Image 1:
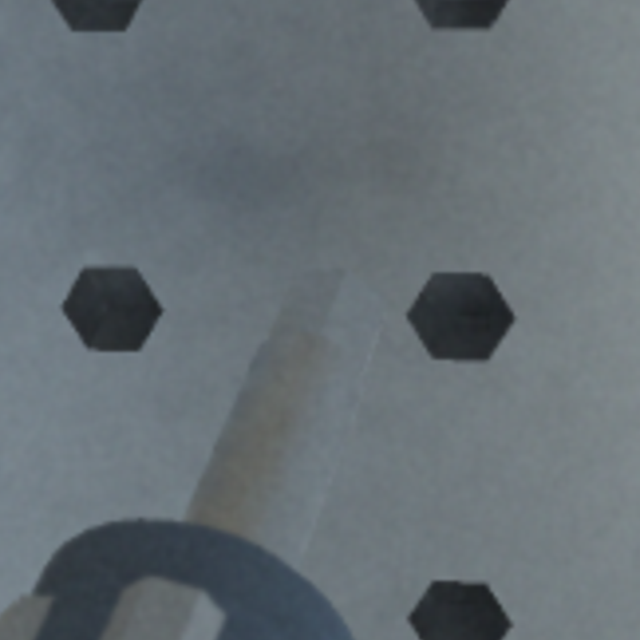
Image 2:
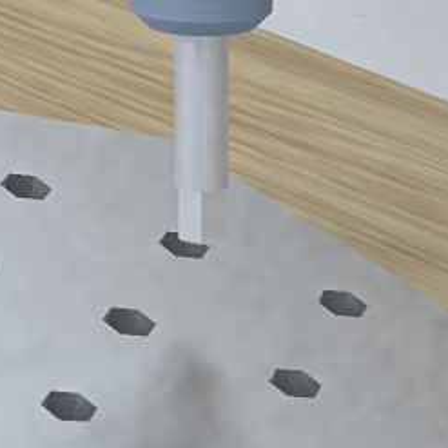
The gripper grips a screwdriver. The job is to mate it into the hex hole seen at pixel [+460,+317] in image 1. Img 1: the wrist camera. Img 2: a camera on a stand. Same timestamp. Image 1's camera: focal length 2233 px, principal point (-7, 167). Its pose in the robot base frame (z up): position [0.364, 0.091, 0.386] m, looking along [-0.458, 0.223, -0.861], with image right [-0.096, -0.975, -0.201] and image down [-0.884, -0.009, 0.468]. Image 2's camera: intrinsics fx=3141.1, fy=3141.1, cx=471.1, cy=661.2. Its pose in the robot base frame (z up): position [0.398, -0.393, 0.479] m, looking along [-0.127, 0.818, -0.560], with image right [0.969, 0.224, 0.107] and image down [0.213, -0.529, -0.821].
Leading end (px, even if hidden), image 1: (337, 304)
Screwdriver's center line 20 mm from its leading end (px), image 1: (276, 453)
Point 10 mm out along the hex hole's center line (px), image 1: (458, 358)
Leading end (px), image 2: (202, 238)
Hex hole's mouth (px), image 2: (129, 321)
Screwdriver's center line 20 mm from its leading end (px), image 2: (201, 130)
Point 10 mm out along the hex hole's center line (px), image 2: (140, 275)
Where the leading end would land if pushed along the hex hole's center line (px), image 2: (183, 311)
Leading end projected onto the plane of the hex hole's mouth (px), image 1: (349, 243)
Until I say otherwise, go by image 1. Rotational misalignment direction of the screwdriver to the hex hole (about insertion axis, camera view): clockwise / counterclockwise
counterclockwise
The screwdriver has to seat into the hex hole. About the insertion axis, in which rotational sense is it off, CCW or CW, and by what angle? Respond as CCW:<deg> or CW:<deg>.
CCW:14
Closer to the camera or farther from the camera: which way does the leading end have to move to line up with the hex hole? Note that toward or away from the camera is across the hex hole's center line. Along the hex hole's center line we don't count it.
Farther
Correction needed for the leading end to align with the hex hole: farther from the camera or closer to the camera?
Farther
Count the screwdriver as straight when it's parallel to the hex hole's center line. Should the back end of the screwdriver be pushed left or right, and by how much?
Right, 9°
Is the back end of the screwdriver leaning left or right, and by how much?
Left, 9°
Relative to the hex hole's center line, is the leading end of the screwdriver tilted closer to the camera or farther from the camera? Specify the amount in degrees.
18° closer
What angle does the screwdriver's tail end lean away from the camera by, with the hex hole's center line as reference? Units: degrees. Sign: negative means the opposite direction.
+18
